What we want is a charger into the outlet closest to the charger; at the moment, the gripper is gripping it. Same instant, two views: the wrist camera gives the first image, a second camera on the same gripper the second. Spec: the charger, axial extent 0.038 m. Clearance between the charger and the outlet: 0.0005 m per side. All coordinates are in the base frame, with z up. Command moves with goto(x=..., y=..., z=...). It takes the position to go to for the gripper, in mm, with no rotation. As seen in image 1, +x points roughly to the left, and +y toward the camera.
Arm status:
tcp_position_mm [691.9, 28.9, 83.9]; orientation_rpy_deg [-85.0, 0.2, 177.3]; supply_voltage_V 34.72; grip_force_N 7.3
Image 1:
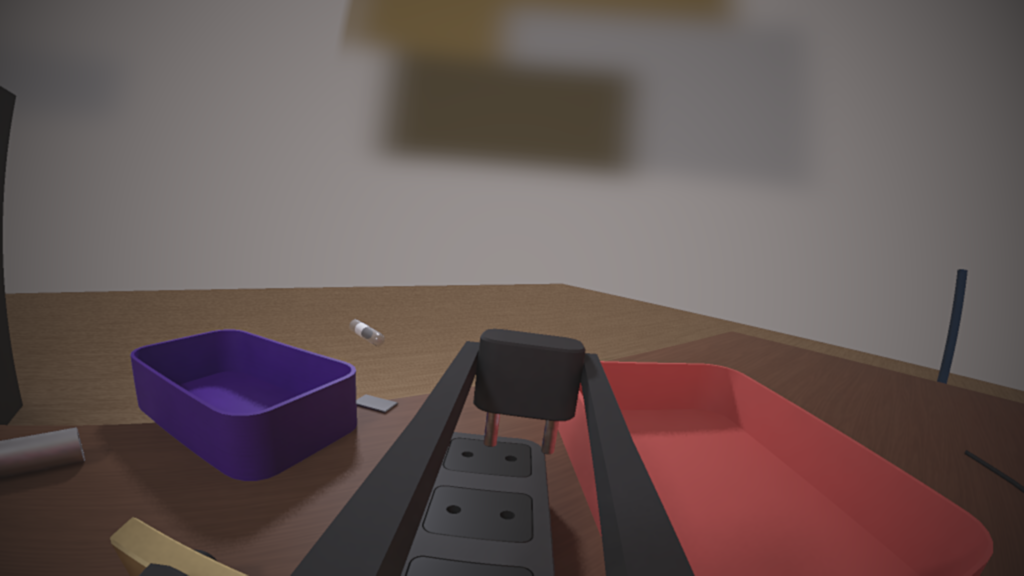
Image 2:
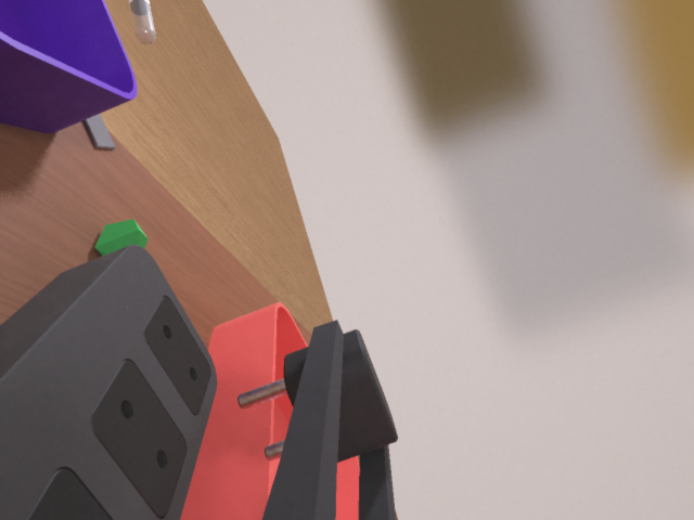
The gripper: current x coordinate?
691.9
